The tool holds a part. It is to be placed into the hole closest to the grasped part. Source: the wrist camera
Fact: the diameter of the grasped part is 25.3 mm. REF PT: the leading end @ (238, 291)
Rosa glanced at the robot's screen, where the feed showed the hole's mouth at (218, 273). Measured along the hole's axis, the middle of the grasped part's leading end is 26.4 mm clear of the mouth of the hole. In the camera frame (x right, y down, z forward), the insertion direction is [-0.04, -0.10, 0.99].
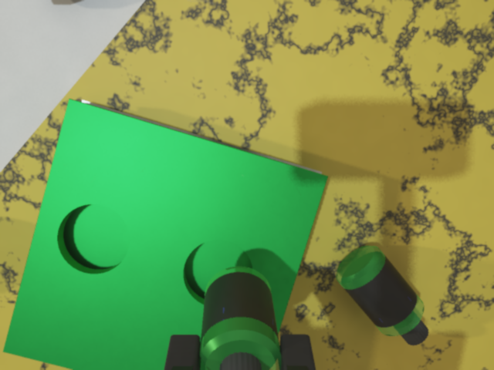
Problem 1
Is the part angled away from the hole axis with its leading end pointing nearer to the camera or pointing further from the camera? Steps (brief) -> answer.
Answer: If it were straight, the part would be seen about 20° from end-on
It's seen about 35° from end-on
Its rear end leans 35 - 20 = 15° further from the camera, so its leading end points nearer to the camera
=> nearer

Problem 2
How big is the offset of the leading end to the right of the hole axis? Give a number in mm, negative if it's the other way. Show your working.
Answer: Leading end at (238, 291), hole at (218, 273)
Gap along the axis ≈ 26.4 mm
Pushed straight in, it lands at (236, 271)
Its miss has a component of 18.4 px to the right
Scale that way ≈ 2.22 px/mm
Offset = 18.4 / 2.22 = 8.3 mm
=> +8.3

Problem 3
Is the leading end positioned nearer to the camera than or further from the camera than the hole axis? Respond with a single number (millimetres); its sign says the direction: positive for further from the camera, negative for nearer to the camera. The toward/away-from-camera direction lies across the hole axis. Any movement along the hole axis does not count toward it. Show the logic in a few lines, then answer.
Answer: Leading end at (238, 291), hole at (218, 273)
Gap along the axis ≈ 26.4 mm
Pushed straight in, it lands at (236, 271)
Its miss has a component of 2.6 px nearer to the camera
Scale that way ≈ 2.16 px/mm
Offset = 2.6 / 2.16 = 1.2 mm
=> -1.2

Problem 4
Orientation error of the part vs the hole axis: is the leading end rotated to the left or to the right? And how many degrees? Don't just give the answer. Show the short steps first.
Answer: Leading end at (238, 291)
30 mm back along its center line: (239, 347)
If it were straight, that would be at (240, 325)
The difference has a component of 0.2 px to the left
At about 3.14 px/mm, that's 0.2 / 3.14 = 0.1 mm
Its rear end leans asin(0.1 / 30) = 0° that way
=> 0 degrees
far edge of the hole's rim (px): (218, 307)
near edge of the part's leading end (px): (238, 268)
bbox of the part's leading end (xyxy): [210, 268, 265, 314]
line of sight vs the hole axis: 18 degrees
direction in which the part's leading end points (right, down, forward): [-0.04, -0.35, 0.94]
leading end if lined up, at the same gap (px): (216, 294)
